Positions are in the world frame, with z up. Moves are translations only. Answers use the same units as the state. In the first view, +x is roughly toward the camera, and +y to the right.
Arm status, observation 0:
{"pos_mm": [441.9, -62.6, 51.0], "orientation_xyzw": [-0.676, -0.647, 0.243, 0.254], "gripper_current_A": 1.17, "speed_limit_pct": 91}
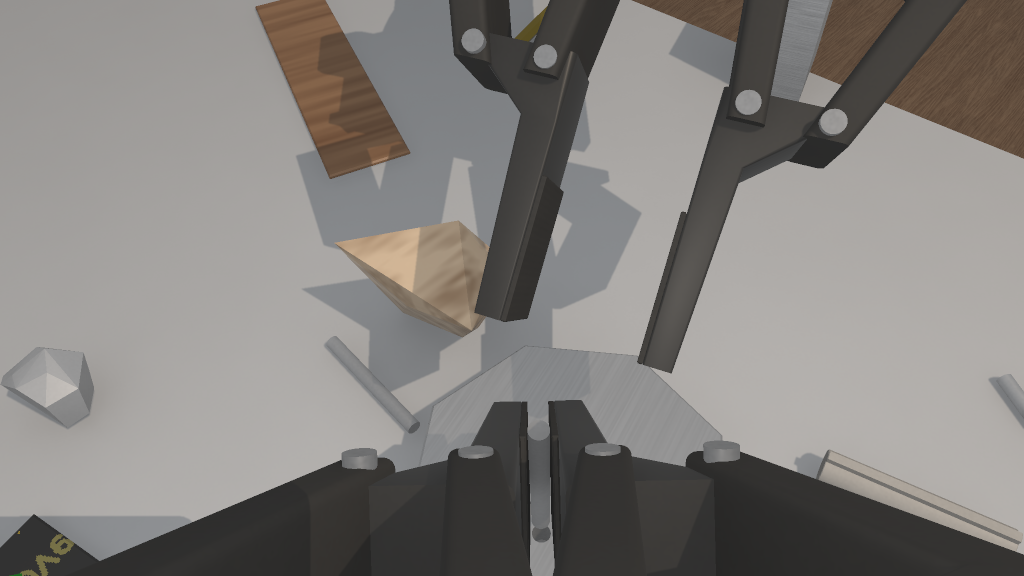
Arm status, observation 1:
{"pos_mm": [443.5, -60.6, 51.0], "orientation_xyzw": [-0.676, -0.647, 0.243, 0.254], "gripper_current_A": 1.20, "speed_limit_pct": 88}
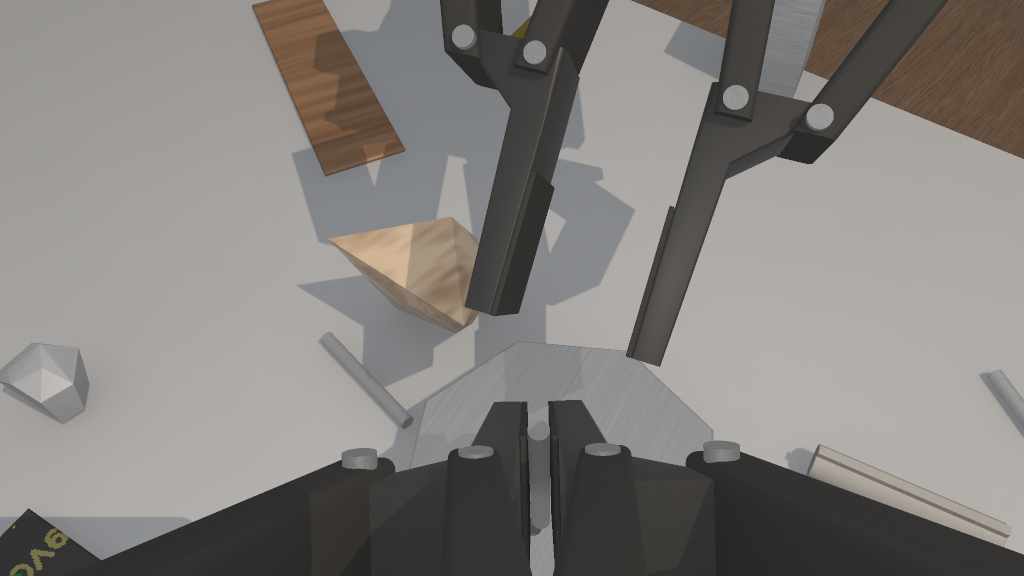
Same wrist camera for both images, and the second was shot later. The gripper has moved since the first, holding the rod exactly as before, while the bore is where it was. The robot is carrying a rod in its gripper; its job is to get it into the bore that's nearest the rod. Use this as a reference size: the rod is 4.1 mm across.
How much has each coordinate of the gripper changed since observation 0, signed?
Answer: [1.6, 2.0, 0.0]

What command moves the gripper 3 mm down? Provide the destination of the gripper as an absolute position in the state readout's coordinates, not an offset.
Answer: [443.5, -60.6, 48.0]
